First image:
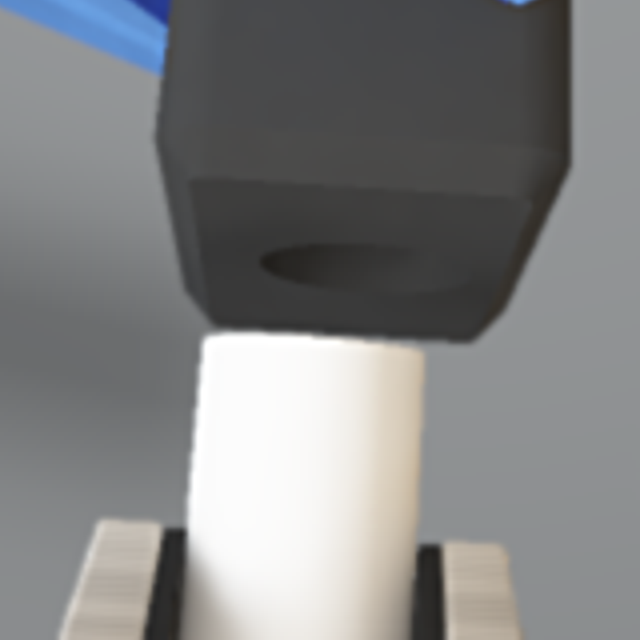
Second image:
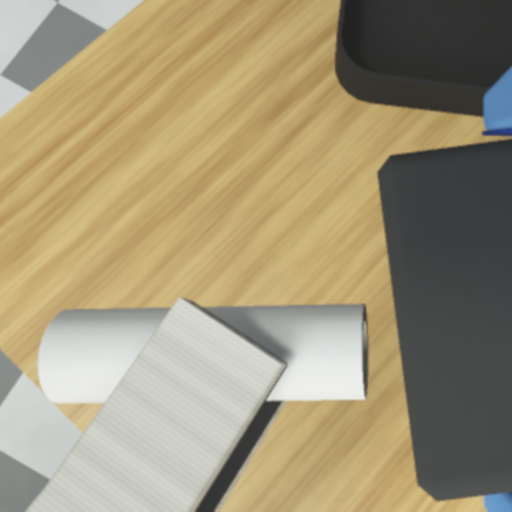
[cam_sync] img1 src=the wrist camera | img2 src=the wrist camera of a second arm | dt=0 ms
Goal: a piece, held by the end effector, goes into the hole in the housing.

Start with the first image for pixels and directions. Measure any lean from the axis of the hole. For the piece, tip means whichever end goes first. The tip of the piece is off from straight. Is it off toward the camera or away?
toward
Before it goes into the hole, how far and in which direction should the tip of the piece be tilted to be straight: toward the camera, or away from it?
6° away from the camera
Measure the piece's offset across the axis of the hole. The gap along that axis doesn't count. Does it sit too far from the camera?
No.
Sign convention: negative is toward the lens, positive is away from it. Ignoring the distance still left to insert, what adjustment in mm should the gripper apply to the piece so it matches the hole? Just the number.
2.7
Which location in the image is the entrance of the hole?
[366, 269]
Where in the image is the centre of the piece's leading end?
[314, 347]
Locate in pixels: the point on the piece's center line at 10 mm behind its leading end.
[303, 517]
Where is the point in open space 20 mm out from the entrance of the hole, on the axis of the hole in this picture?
[347, 602]
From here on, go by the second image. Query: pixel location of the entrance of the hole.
[398, 329]
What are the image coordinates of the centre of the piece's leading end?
[365, 350]
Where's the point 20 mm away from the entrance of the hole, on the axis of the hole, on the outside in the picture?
[278, 345]
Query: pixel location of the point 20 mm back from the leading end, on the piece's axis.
[240, 352]
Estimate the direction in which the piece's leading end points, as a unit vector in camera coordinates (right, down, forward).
[1.00, -0.03, -0.04]
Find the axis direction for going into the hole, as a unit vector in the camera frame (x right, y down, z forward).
[0.99, -0.13, -0.01]
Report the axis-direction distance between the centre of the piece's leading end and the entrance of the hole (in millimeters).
5.6 mm
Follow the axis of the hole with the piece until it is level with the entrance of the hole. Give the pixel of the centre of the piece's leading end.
[400, 345]
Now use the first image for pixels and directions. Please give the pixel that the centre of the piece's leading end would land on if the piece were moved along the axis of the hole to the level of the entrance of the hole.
[321, 257]
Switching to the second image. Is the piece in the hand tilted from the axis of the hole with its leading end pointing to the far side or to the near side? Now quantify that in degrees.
0 degrees
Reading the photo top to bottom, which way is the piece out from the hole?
Toward the bottom
